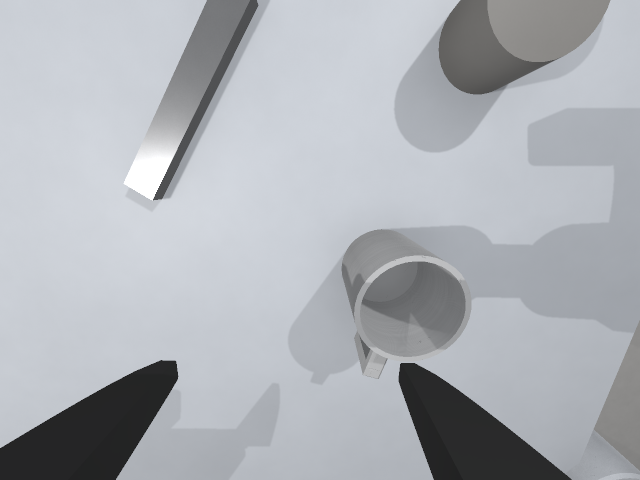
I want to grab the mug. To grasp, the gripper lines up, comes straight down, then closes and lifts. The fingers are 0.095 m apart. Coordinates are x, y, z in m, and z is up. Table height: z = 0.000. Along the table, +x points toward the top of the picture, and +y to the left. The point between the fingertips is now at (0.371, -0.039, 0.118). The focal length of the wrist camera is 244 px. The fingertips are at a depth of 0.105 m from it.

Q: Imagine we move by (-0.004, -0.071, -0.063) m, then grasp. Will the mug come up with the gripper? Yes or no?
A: Yes

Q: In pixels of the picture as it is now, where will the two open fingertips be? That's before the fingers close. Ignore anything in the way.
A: (334, 303) and (471, 306)

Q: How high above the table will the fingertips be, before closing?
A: 0.055 m

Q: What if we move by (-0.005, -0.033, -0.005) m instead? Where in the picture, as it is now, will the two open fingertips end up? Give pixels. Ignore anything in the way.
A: (259, 369) and (467, 371)

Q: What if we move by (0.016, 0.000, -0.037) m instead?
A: (210, 295) and (379, 298)

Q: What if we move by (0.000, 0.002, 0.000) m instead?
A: (171, 368) and (393, 371)

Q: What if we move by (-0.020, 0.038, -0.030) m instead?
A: (143, 359) and (312, 361)
